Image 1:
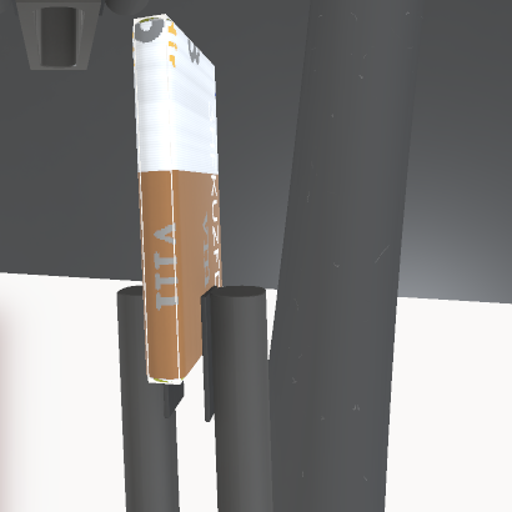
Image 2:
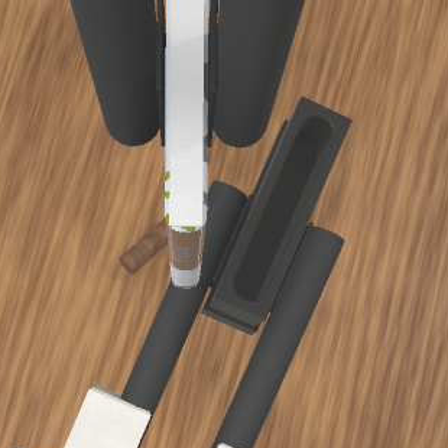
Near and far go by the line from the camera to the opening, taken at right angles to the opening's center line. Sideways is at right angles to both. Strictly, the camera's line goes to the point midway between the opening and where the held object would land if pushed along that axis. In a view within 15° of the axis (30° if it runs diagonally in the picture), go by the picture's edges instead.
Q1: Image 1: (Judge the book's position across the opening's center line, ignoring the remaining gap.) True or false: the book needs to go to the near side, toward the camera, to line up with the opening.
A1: False

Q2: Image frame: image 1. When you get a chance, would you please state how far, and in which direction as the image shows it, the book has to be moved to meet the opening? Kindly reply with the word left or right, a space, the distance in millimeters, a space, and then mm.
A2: left 33 mm

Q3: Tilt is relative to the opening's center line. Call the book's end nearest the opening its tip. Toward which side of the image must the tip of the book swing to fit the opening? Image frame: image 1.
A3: Right
